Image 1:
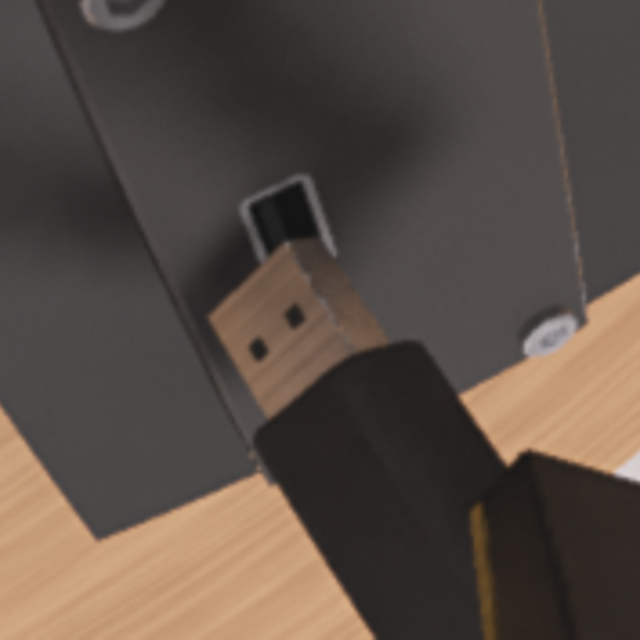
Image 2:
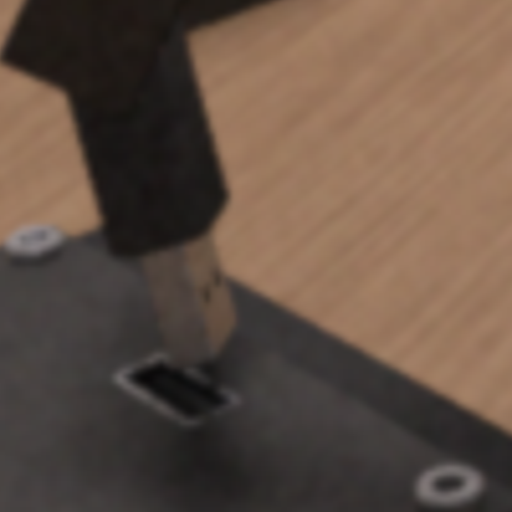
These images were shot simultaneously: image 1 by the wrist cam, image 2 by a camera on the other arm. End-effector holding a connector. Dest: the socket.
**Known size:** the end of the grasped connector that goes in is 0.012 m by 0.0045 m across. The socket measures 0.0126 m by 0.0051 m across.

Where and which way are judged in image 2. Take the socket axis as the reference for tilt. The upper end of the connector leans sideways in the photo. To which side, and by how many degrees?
Left, 9°
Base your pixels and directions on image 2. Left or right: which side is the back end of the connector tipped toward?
Left
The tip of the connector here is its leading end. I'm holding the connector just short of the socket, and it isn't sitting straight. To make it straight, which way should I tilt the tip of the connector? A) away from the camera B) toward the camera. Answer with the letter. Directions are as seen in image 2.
A
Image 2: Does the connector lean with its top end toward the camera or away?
away
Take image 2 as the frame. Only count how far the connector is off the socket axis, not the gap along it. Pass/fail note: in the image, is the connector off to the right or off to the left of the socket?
Off to the right
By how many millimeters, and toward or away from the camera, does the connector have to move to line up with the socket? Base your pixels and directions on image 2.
2.2 mm toward the camera.
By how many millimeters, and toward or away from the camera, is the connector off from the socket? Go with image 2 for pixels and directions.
2.2 mm away from the camera.
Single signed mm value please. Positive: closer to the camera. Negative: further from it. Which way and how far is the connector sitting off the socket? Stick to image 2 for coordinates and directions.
-2.2
